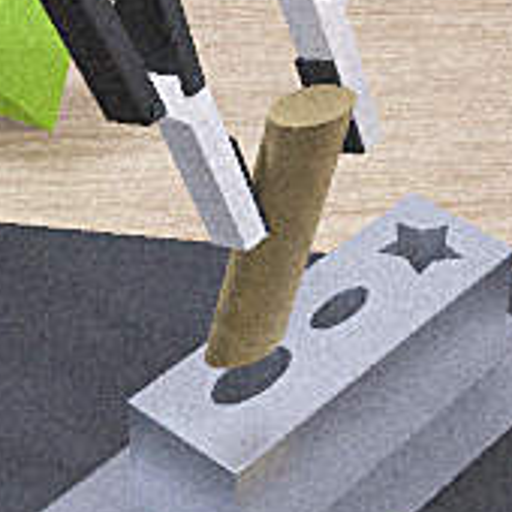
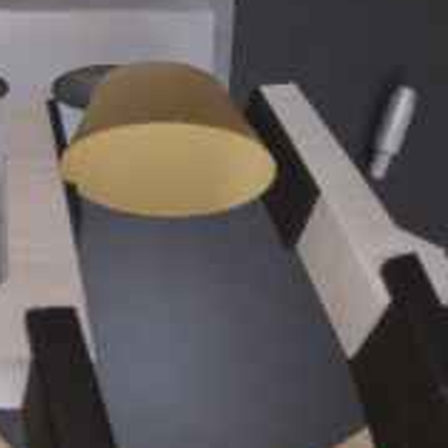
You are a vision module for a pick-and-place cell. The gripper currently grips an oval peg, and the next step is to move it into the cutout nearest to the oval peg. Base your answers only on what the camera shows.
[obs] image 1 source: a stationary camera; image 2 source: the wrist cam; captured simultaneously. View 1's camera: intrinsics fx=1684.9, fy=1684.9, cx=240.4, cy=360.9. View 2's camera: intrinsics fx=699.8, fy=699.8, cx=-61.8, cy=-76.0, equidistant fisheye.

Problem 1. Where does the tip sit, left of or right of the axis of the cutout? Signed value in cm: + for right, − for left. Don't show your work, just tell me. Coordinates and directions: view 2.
1.2
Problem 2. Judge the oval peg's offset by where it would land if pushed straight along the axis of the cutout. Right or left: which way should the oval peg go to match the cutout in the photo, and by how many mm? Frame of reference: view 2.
Left, 12 mm
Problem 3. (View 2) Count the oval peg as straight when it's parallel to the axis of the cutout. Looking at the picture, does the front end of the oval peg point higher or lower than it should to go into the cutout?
lower
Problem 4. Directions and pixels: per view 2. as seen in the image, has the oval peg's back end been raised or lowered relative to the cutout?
it's been raised.
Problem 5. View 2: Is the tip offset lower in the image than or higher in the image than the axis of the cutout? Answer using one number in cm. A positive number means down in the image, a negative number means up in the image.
-0.7
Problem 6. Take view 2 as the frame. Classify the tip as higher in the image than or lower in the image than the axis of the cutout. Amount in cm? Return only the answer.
higher, 0.7 cm
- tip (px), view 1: (245, 344)
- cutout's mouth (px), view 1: (251, 375)
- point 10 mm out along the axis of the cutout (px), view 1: (252, 353)
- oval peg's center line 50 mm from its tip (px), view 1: (281, 216)
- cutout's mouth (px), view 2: (106, 88)
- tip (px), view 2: (159, 88)
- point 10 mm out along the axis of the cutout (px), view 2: (110, 97)
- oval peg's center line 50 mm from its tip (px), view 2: (163, 123)
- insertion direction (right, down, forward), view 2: [0.10, -0.03, 0.99]
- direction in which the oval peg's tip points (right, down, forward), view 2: [0.29, 0.08, 0.95]
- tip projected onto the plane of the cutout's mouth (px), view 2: (142, 66)
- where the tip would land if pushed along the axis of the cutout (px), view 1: (244, 403)
